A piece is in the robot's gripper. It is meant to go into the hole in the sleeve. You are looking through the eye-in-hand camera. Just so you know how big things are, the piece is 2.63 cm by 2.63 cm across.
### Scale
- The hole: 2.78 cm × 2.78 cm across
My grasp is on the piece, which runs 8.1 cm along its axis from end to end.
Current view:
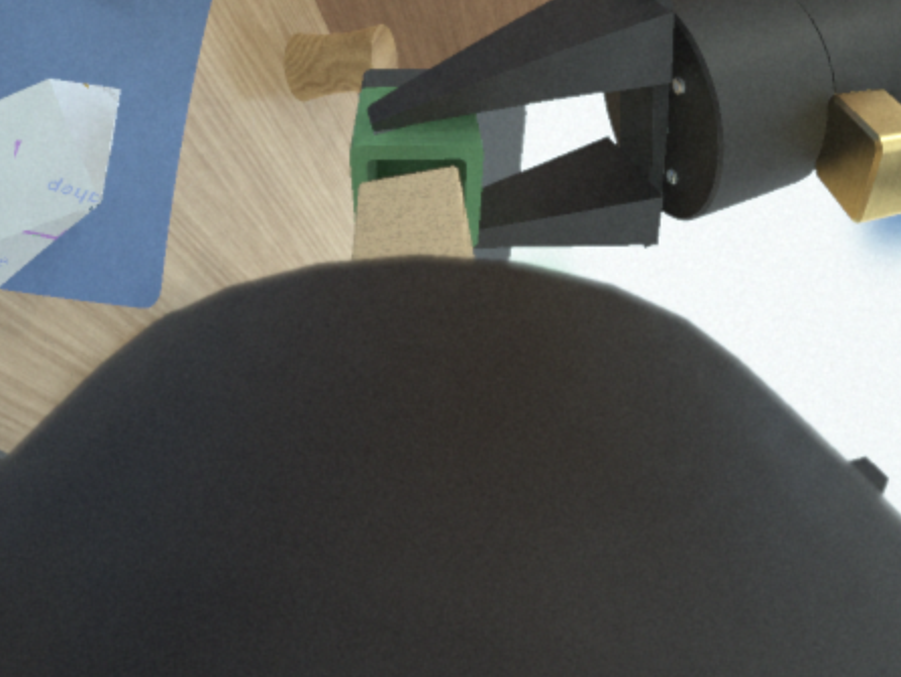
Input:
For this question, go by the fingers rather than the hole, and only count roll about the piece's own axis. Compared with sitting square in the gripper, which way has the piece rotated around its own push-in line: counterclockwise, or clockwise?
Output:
It has rotated counterclockwise, by 11 degrees.
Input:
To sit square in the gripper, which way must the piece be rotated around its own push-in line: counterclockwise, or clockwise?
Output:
It must be rotated clockwise, by 11 degrees.
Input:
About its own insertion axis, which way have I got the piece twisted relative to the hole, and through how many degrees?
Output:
Counterclockwise, through 11 degrees.
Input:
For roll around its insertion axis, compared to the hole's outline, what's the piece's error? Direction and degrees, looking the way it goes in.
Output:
Counterclockwise 11°
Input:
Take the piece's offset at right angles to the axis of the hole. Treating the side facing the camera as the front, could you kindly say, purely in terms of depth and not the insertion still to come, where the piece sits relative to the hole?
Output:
In front of it
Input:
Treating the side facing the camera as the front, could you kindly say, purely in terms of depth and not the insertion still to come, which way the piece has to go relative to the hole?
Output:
Toward the back
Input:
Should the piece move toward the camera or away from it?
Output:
away
